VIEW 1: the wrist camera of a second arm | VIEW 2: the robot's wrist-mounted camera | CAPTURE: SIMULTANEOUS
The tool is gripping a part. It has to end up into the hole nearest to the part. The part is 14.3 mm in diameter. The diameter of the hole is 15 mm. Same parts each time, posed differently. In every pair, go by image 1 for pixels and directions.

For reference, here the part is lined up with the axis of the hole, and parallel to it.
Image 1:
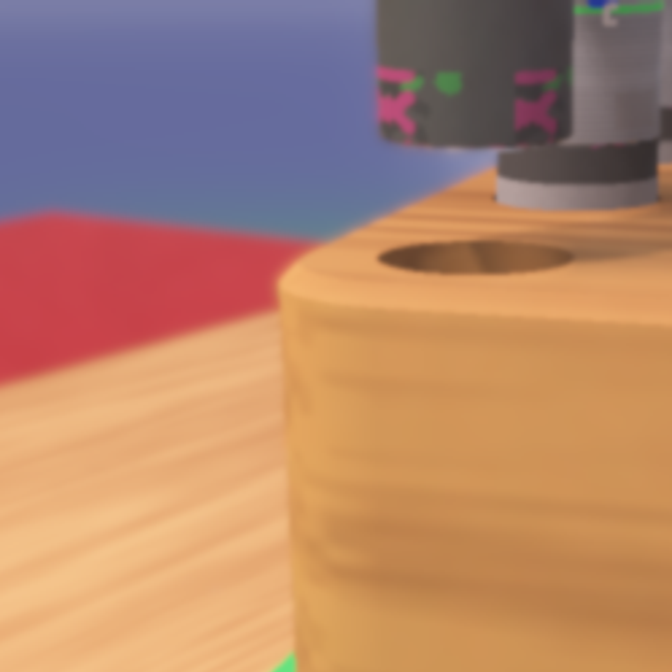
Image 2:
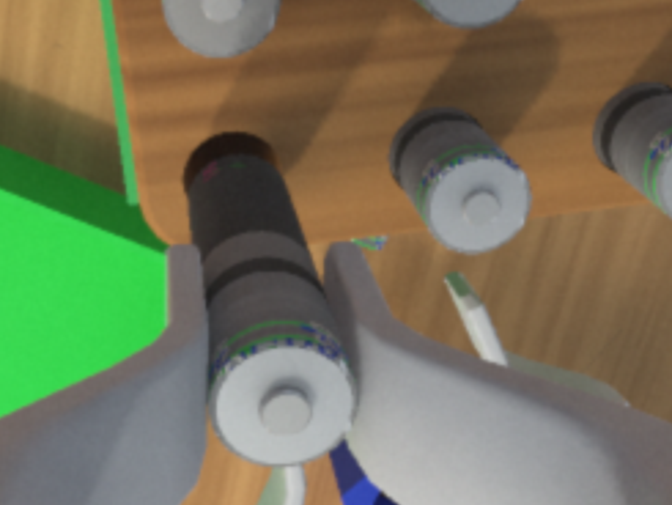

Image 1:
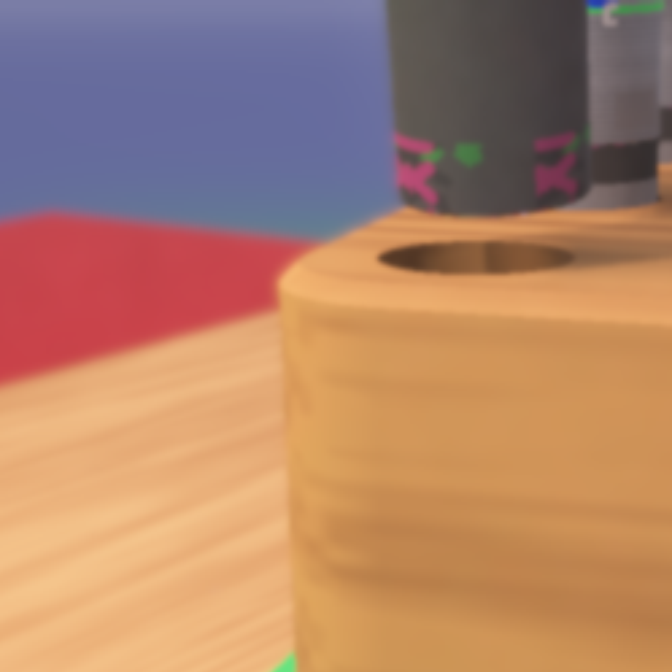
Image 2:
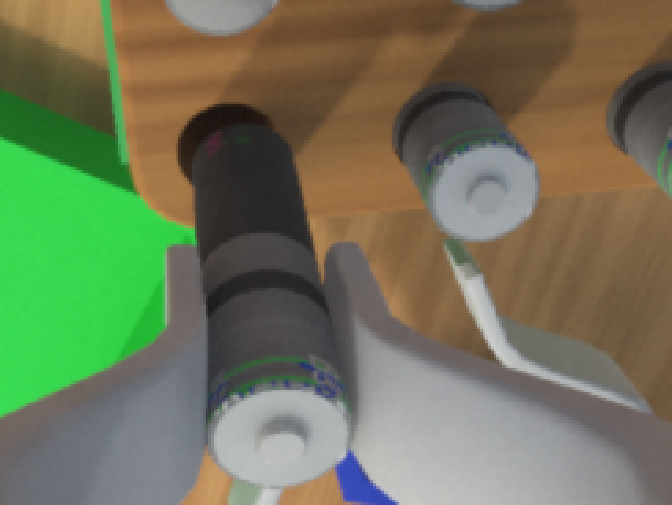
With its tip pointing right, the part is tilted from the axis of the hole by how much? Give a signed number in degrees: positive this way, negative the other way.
+3
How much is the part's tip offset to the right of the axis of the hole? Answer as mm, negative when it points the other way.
+1
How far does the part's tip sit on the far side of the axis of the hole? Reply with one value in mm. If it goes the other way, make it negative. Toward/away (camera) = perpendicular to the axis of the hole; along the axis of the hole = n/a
-1
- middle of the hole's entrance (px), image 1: (476, 257)
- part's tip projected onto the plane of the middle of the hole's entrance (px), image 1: (495, 259)

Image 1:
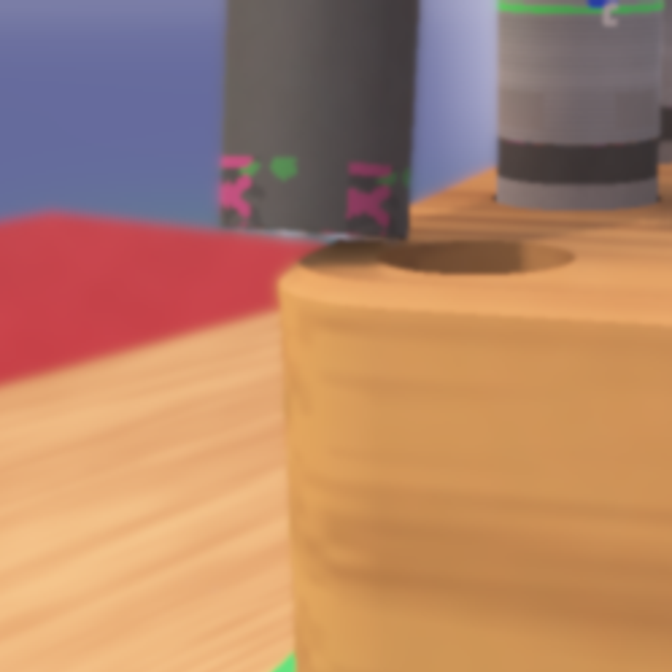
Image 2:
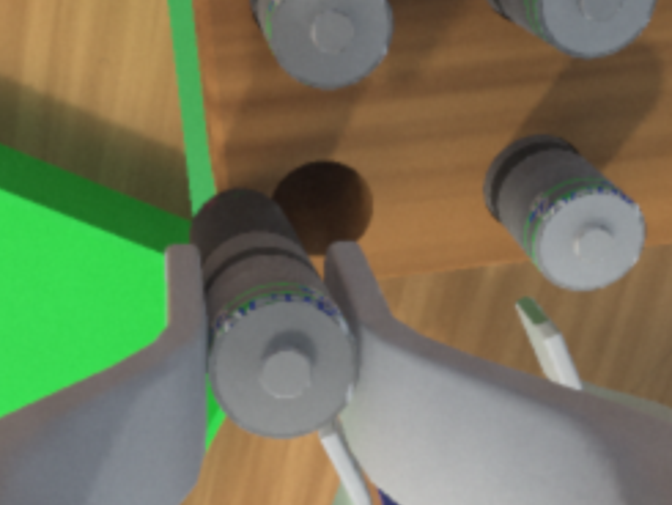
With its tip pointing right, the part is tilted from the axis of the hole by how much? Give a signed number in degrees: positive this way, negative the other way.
-4
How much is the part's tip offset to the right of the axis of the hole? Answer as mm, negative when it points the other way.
-12
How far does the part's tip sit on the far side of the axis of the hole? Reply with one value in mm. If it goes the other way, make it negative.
+2
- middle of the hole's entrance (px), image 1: (476, 257)
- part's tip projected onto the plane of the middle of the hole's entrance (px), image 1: (314, 254)

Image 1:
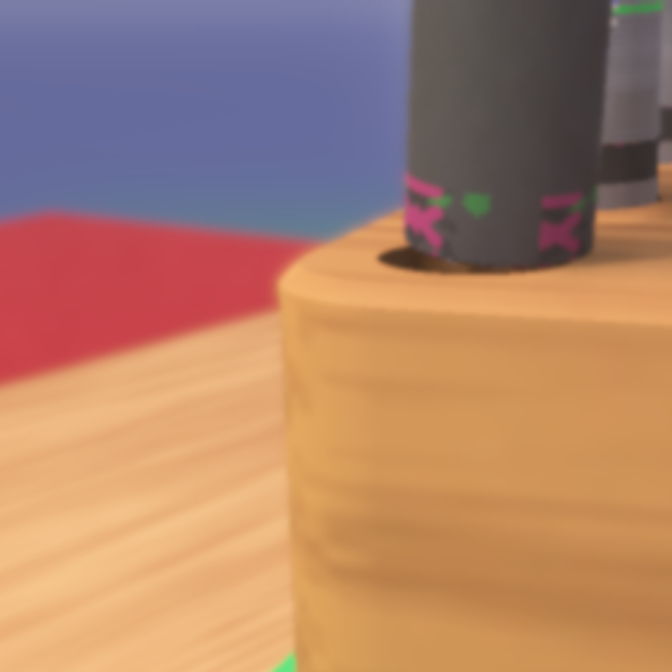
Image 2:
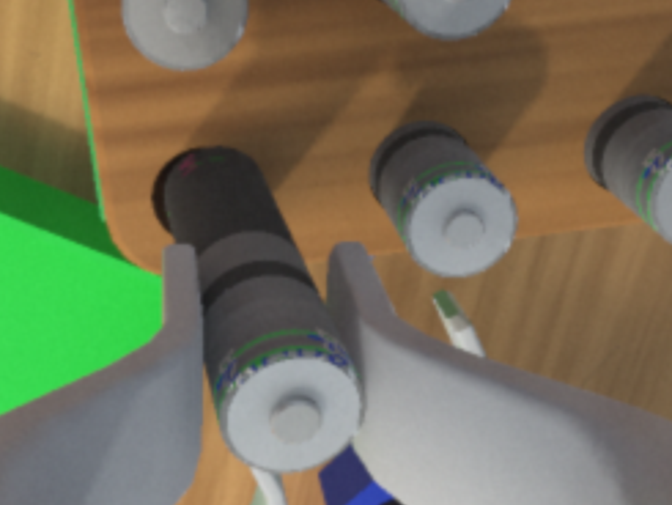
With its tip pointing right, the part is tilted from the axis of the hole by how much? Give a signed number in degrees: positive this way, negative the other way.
-3
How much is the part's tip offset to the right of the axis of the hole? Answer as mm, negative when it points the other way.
+2
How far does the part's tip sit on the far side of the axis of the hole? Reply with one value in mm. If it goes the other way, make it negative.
0
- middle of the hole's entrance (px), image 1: (476, 257)
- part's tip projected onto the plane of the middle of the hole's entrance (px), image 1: (498, 256)

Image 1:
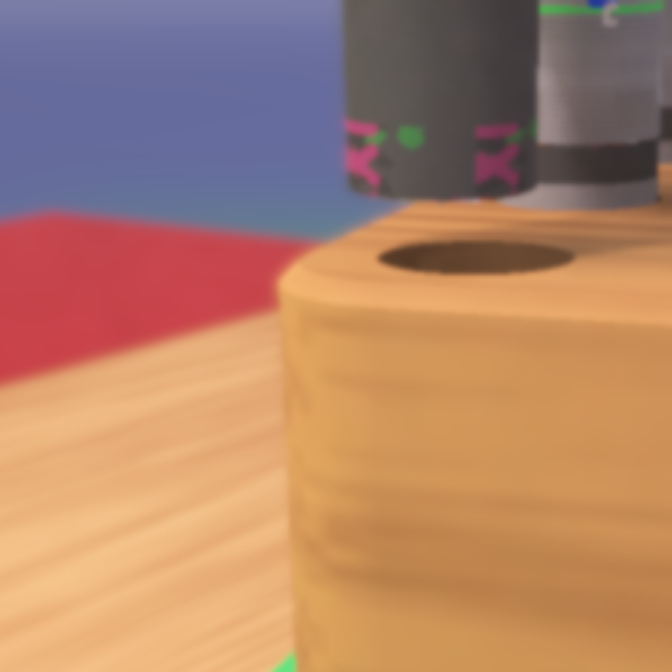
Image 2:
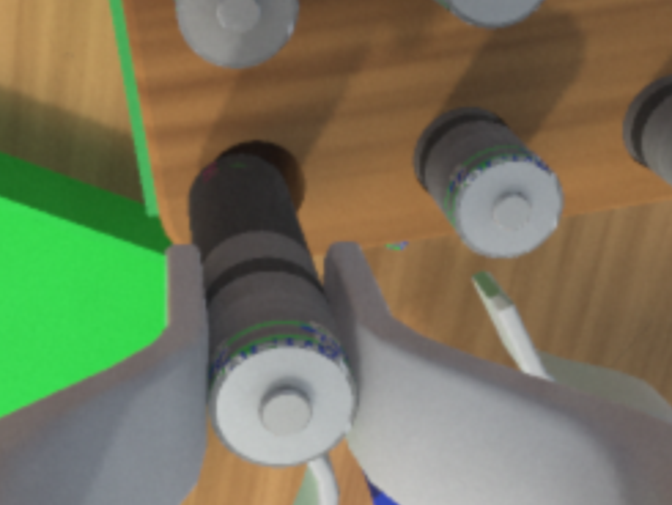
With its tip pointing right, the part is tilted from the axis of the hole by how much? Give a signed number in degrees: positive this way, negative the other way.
0
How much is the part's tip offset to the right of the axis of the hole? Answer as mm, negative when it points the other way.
-2
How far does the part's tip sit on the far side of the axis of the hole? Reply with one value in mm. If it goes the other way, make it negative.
+1
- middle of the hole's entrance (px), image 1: (476, 257)
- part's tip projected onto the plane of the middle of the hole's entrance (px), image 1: (443, 254)

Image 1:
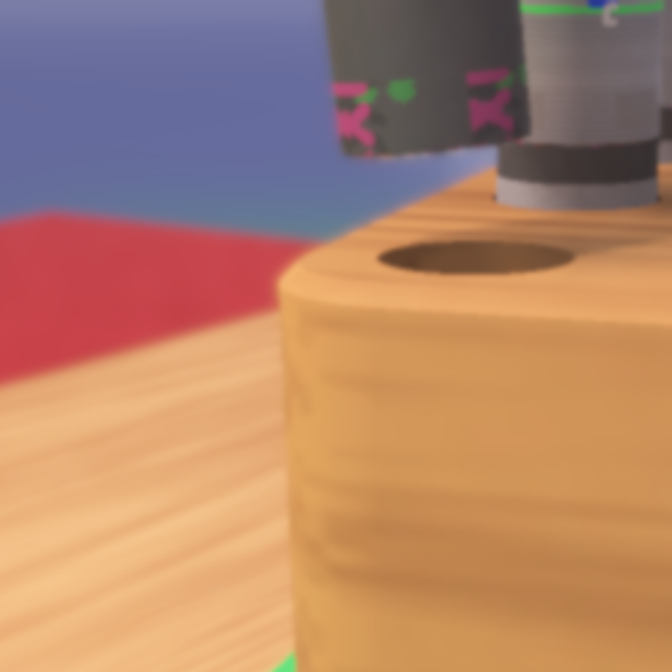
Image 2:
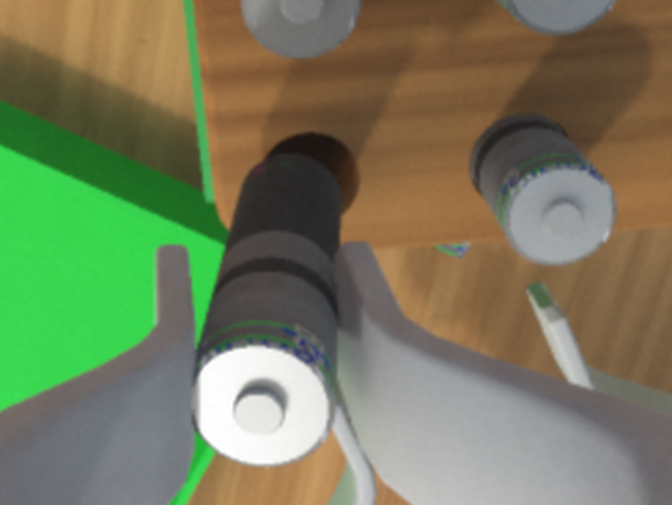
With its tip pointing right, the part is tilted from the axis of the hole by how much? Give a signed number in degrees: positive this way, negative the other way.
+5
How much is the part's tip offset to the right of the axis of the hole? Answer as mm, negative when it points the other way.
-3
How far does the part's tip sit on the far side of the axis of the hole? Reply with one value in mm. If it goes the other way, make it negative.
+1
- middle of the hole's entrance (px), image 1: (476, 257)
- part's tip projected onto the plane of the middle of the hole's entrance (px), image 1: (438, 254)
